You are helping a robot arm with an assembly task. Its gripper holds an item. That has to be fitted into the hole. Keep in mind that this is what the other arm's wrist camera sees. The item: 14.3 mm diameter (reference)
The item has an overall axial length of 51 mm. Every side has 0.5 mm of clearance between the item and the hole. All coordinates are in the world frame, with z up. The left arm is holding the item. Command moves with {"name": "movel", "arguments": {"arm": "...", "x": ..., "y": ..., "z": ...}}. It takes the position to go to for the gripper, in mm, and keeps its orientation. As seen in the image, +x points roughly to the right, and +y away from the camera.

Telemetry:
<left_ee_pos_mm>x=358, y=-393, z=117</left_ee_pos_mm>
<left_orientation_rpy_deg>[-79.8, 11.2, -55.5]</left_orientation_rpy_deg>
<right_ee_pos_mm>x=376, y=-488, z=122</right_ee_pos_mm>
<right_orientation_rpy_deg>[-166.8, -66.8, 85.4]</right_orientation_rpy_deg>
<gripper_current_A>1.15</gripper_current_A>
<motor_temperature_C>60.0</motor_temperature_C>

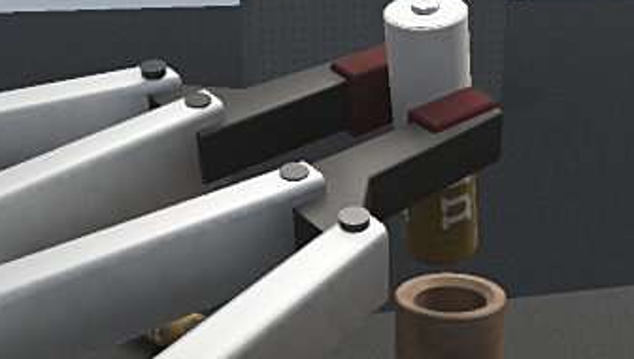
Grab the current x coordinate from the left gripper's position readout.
358 mm
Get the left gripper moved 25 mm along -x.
{"name": "movel", "arguments": {"arm": "left", "x": 333, "y": -393, "z": 117}}
